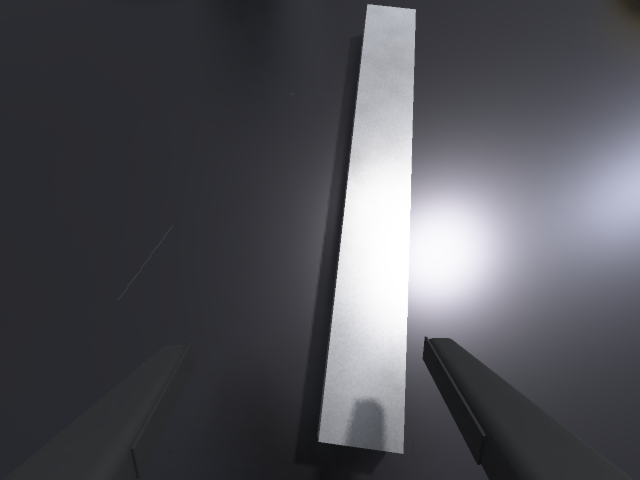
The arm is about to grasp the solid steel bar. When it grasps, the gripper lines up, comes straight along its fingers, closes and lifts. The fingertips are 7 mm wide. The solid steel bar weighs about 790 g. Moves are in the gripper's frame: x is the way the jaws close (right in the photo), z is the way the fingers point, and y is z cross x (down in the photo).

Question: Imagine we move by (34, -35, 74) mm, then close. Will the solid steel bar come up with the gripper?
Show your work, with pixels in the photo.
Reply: Open fingertips: (315, 179) and (451, 177)
Their height above the table: 14 mm
Way in: clear.
The fingers overlap it by 8 mm from their tips.
Width at the pads: 27 mm
Once gripped, the pads press on it about 10° from head-on.
Weight: about 790 g
Center of mass: (376, 178)
The pads can hold that.
Answer: Yes.

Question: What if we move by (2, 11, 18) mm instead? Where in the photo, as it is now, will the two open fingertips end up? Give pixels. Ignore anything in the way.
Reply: (219, 349) and (407, 343)

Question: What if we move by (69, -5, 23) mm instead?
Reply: (430, 292) and (611, 288)

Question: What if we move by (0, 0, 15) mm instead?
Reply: (208, 324) and (407, 319)
